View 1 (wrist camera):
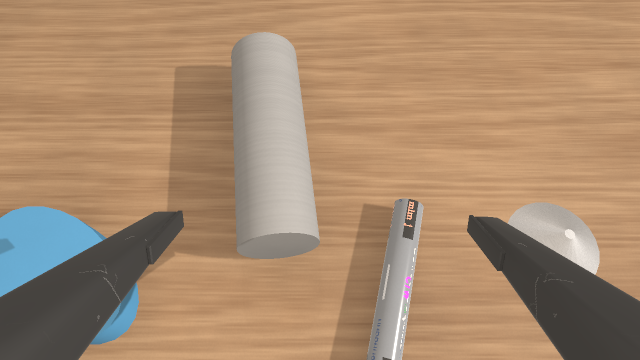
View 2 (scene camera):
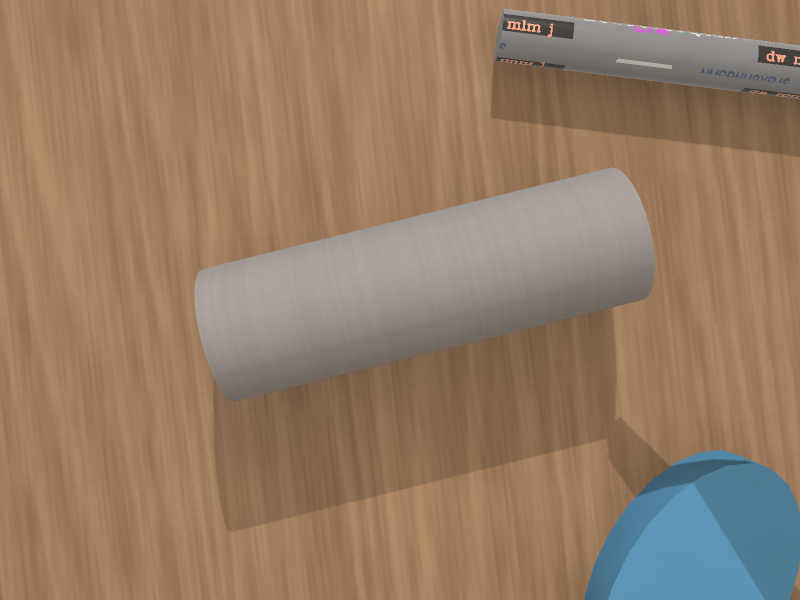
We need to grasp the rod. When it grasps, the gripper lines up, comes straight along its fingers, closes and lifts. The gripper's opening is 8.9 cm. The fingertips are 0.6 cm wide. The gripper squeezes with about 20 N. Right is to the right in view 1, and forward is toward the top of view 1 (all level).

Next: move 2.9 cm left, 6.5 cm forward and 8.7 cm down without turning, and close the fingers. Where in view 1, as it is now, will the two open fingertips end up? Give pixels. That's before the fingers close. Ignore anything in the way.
(198, 167) and (349, 169)

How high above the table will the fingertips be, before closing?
0.8 cm

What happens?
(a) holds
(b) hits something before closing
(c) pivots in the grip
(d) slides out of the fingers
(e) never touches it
a

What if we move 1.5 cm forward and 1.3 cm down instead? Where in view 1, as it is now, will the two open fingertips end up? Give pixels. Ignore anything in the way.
(201, 192) and (448, 196)
